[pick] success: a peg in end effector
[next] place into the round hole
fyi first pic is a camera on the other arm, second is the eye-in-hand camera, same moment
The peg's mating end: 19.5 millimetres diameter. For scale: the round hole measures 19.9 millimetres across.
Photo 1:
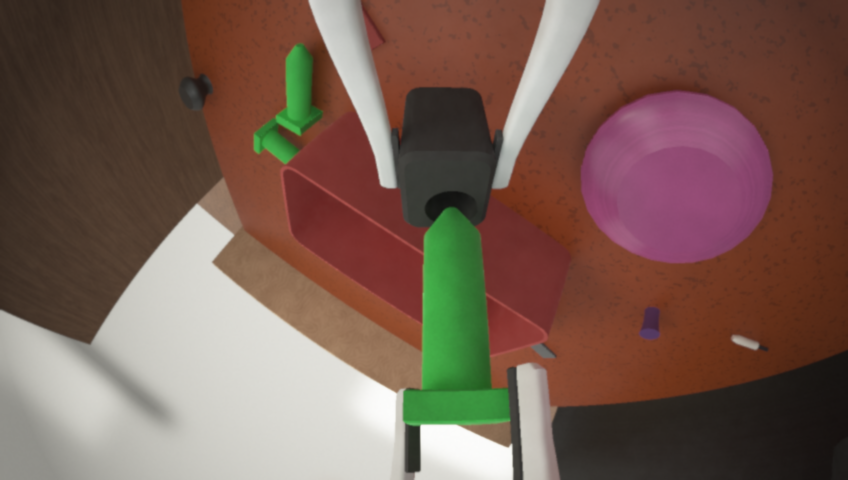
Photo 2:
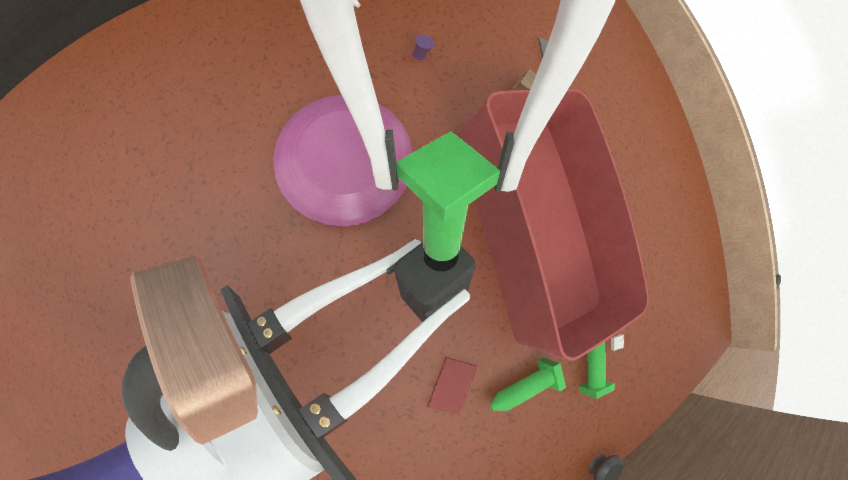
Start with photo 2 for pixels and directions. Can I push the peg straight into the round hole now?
Yes. It's lined up and straight, so guide it straight in.
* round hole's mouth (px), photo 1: [451, 209]
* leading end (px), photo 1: [451, 212]
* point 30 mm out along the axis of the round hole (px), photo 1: [454, 281]
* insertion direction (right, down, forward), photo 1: [-0.01, -0.84, 0.55]
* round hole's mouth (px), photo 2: [440, 255]
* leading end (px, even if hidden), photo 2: [441, 254]
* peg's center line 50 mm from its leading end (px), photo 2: [445, 201]
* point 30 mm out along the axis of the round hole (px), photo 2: [442, 227]
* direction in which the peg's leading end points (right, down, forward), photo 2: [-0.02, 0.46, 0.89]
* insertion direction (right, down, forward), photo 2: [-0.01, 0.46, 0.89]
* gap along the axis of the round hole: 1.6 mm
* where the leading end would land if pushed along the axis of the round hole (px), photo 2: [440, 255]
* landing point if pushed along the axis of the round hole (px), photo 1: [451, 209]
